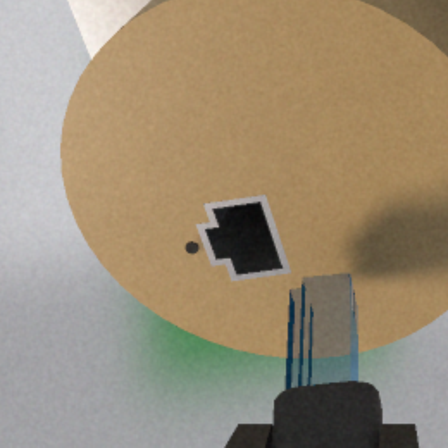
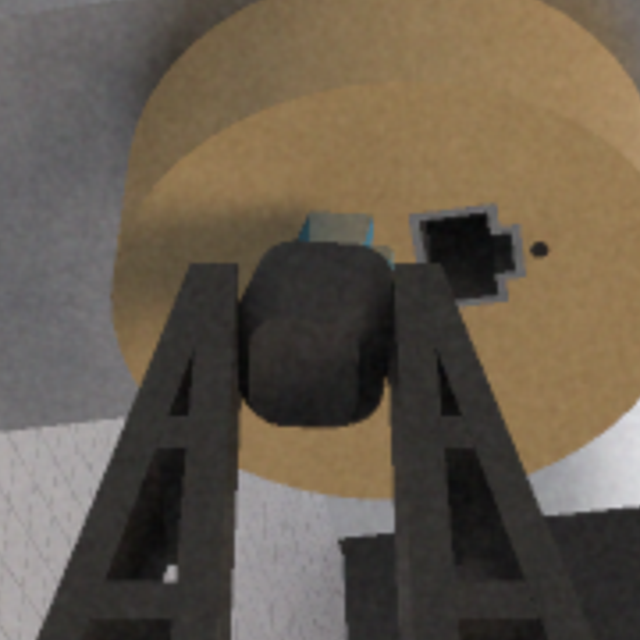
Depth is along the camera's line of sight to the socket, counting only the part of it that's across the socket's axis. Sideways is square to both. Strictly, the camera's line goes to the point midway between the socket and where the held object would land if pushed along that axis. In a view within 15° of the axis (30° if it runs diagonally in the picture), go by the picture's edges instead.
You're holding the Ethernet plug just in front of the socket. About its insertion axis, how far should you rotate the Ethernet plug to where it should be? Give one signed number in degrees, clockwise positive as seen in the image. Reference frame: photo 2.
-10°
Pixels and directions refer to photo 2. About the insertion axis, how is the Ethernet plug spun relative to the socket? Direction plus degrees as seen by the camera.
CW 10°
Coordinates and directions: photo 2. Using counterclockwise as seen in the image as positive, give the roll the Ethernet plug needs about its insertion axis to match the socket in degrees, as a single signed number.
10
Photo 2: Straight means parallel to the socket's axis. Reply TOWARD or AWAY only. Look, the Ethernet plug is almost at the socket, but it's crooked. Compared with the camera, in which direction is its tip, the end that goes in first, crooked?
AWAY
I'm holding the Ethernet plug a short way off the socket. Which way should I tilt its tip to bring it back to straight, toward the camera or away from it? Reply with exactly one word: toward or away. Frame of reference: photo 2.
toward
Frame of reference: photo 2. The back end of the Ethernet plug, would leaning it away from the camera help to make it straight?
Yes
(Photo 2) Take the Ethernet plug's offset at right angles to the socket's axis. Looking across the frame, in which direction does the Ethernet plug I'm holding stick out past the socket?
To the left.
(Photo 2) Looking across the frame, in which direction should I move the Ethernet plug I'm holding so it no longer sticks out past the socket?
To the right.
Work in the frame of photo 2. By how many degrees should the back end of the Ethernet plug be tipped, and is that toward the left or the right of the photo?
4°, toward the right.
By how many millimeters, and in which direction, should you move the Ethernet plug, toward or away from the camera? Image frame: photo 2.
5.6 mm away from the camera
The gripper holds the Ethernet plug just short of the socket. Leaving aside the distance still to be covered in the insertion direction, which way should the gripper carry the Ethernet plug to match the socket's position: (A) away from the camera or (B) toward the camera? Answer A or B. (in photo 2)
A
